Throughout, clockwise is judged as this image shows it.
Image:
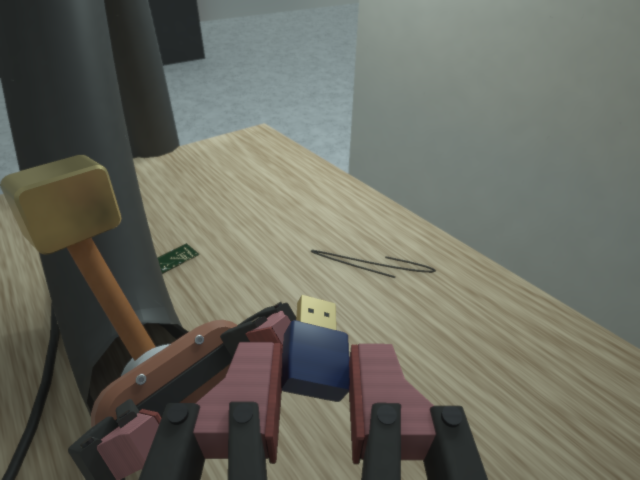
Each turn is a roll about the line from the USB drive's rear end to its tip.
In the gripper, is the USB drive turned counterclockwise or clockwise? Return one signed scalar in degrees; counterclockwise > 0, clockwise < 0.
-21
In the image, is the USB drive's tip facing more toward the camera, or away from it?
Away
